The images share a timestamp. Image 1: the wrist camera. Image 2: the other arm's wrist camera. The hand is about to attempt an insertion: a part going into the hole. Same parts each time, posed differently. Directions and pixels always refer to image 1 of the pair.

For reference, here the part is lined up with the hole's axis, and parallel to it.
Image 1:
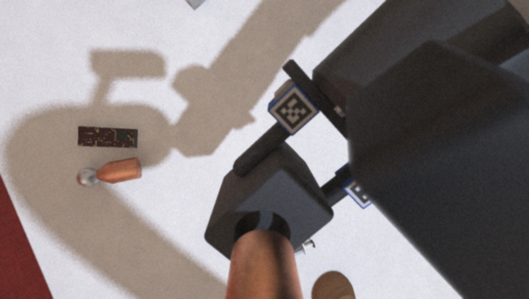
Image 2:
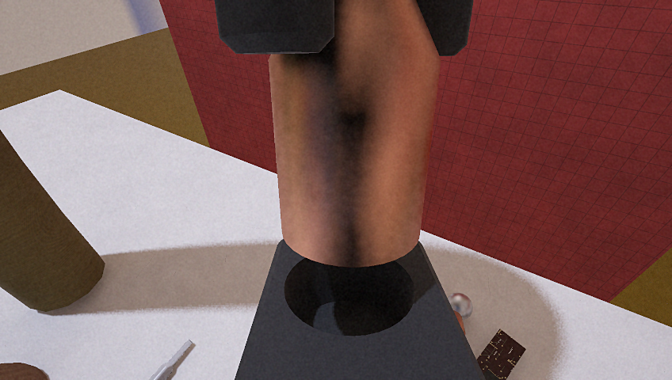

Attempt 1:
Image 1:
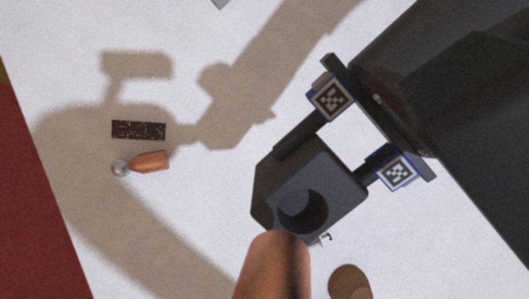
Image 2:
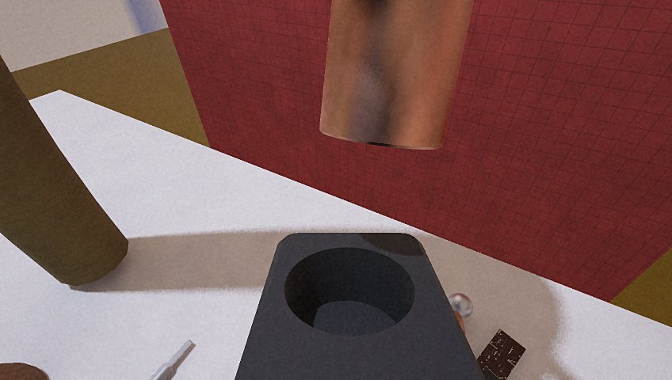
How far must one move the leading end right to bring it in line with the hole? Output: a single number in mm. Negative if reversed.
13
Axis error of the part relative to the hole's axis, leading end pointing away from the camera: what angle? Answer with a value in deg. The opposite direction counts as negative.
2
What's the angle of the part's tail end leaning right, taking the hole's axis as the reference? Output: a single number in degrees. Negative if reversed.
-9
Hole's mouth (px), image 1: x=302, y=212
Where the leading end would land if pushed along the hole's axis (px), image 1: x=276, y=219
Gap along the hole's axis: 26 mm

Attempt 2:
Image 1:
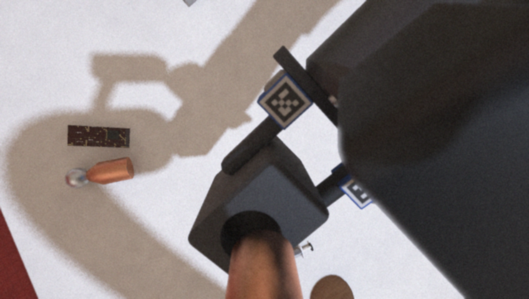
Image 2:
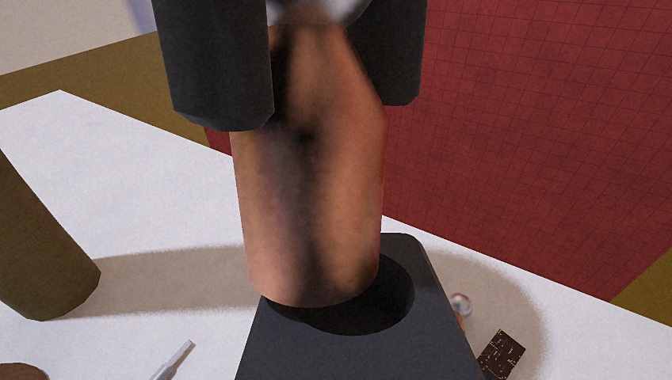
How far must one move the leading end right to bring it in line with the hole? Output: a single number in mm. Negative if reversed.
-5
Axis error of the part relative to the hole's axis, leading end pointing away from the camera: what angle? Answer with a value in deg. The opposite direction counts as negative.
0
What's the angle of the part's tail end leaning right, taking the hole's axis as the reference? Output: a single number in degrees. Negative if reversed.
0
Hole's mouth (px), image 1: x=251, y=238
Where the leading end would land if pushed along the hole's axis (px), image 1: x=262, y=248
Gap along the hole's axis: 5 mm

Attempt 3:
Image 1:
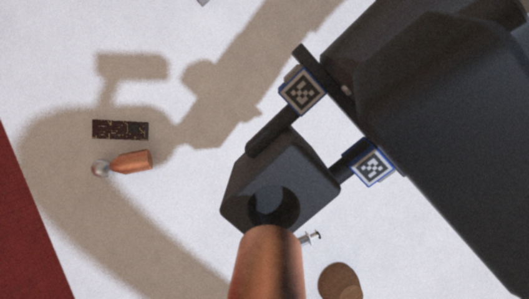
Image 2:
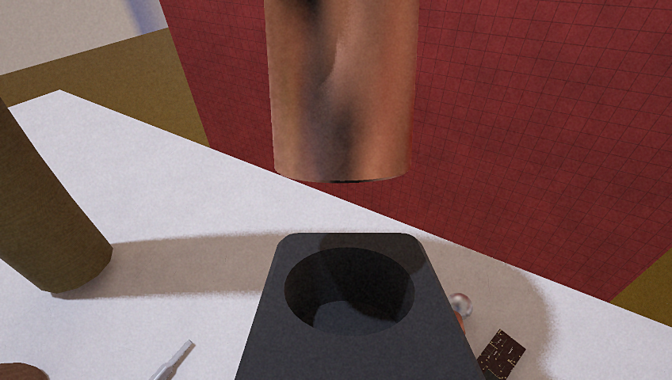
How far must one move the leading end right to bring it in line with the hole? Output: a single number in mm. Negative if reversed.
3
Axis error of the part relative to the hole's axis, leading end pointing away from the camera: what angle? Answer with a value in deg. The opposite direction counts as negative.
-5
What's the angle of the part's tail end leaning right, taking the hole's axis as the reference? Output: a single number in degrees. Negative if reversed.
-5
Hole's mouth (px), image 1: x=273, y=209
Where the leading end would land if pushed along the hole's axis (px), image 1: x=268, y=217
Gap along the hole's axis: 22 mm
